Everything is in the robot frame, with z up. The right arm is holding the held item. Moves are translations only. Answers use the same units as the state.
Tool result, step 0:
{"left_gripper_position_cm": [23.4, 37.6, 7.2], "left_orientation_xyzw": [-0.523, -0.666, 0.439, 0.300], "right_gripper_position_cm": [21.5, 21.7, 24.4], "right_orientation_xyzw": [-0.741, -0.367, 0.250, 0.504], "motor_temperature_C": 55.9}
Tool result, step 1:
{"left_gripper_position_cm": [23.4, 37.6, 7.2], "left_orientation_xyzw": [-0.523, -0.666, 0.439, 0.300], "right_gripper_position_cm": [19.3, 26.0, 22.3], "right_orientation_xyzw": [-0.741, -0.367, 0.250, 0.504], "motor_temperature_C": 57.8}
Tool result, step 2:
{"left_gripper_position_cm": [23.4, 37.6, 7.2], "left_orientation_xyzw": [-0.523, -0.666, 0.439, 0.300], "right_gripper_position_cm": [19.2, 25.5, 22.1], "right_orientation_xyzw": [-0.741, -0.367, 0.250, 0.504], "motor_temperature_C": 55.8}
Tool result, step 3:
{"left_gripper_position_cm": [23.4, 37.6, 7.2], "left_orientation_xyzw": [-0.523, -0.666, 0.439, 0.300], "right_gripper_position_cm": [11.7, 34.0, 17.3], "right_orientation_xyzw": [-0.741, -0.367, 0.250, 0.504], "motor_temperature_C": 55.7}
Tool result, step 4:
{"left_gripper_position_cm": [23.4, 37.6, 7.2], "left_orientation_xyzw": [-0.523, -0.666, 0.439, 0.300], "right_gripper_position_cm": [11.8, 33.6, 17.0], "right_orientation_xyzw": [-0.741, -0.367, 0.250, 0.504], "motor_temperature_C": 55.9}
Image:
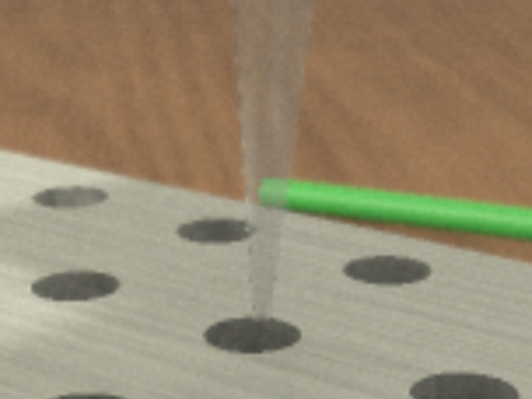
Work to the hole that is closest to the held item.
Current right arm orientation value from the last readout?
[-0.741, -0.367, 0.250, 0.504]
